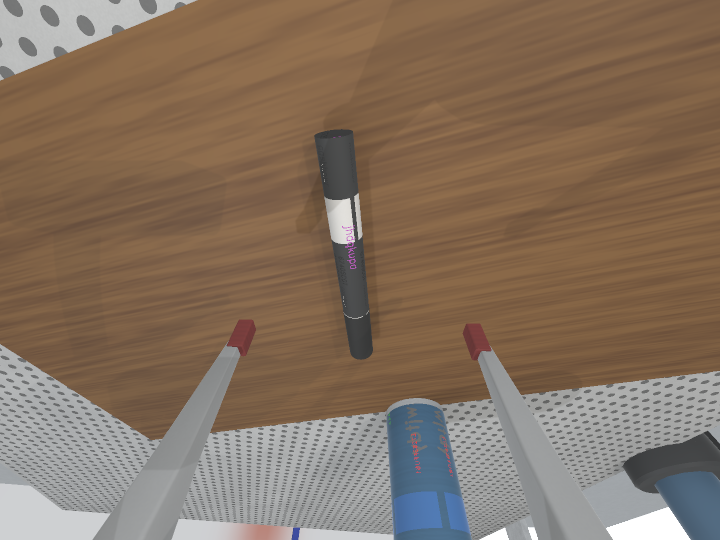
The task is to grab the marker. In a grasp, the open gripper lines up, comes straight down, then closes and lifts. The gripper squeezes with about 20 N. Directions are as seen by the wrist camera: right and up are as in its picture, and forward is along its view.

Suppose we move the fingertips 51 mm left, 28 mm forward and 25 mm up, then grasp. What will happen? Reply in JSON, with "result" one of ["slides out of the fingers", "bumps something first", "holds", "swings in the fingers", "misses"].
{"result": "bumps something first"}

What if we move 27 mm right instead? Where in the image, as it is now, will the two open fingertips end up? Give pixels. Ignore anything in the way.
(314, 324) and (523, 328)

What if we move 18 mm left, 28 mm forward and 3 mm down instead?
(240, 319) and (412, 322)

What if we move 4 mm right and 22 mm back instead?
(244, 335) and (496, 340)

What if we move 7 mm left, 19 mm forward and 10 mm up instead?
(255, 298) and (438, 301)

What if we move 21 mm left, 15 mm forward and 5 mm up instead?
(223, 308) and (410, 311)

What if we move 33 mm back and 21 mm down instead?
(219, 404) and (499, 409)
